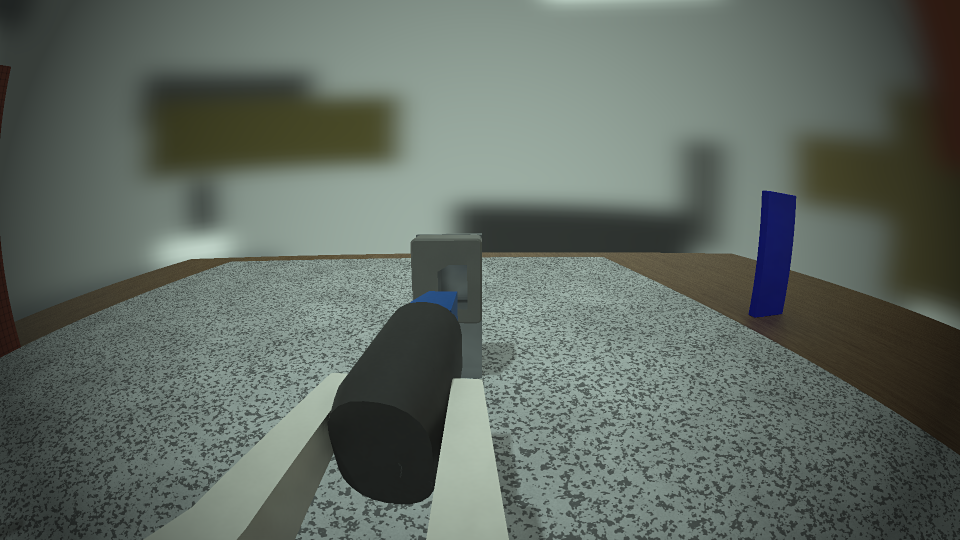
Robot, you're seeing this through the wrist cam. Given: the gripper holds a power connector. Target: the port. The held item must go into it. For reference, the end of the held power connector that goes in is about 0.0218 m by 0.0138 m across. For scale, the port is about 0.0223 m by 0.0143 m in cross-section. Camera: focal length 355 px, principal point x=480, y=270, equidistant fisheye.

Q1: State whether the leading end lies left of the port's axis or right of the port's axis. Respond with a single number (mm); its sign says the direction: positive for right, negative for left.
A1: 0

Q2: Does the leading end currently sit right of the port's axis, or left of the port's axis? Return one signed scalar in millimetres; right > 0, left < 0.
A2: 0

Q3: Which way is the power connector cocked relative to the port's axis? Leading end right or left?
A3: Right

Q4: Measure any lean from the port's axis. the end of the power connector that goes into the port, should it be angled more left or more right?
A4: left

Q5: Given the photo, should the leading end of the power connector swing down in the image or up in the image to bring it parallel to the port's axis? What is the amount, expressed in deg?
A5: 1 degree down

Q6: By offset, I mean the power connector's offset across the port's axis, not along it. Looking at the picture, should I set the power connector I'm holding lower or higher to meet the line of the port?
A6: lower
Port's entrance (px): x=452, y=287
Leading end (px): x=435, y=325
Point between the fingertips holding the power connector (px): x=405, y=386
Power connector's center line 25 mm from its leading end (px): x=418, y=365
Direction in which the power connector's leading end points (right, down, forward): [0.04, -0.23, 0.97]
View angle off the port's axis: 15 degrees
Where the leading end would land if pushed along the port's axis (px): x=452, y=276
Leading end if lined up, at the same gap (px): x=436, y=342
